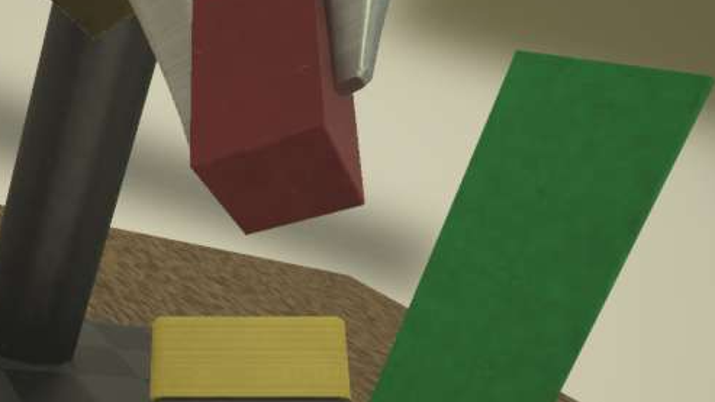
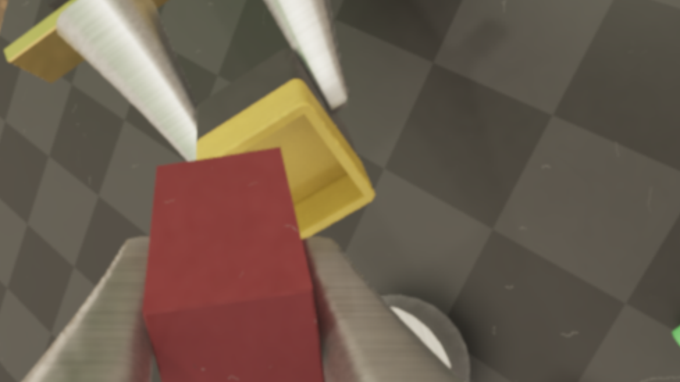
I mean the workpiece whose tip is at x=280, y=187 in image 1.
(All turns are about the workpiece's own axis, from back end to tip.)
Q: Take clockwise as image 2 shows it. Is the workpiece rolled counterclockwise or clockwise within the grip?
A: counterclockwise
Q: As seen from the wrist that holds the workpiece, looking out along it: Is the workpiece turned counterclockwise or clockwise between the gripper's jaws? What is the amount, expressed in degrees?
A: counterclockwise, 10°
